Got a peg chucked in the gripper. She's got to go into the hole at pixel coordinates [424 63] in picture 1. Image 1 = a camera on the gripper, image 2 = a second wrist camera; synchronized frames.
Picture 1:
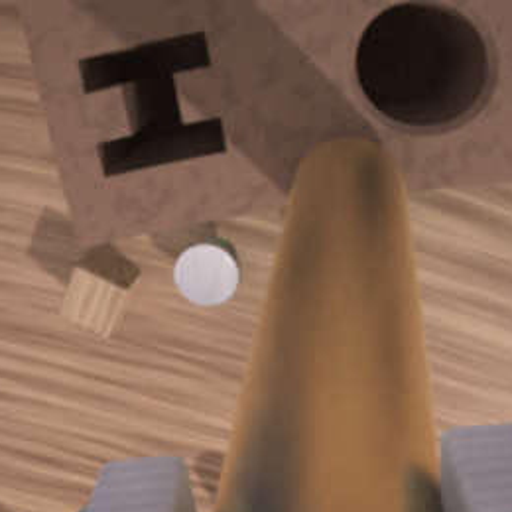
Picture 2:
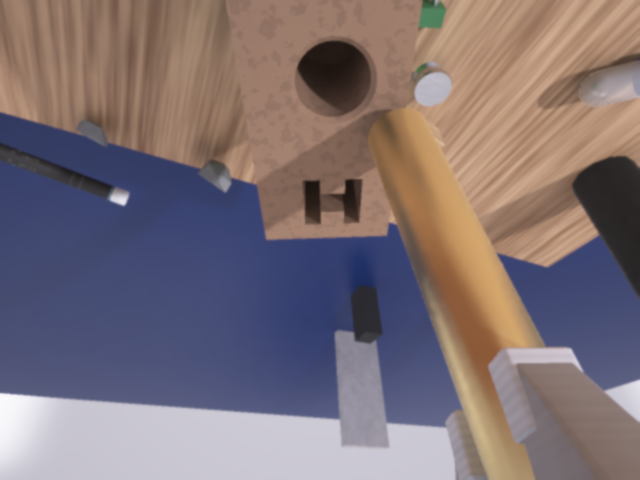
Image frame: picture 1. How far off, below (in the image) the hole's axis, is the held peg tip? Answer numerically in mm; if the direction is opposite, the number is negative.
+25.7

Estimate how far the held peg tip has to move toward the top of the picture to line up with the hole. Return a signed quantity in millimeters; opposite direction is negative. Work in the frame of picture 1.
+25.7

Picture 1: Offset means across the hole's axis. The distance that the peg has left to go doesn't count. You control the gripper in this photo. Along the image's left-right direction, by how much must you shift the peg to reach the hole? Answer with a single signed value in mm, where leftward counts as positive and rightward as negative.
-14.4 mm

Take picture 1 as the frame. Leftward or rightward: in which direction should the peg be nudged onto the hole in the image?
Rightward

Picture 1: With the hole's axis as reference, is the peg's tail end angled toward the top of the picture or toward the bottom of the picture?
down

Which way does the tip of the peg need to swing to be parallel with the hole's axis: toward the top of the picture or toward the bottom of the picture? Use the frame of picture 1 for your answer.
down
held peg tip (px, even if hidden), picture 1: (349, 186)
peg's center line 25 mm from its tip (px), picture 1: (346, 233)
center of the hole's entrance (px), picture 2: (333, 83)
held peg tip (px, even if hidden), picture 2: (395, 131)
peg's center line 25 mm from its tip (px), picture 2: (415, 177)
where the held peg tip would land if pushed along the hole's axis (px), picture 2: (394, 128)
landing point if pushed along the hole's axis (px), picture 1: (348, 184)
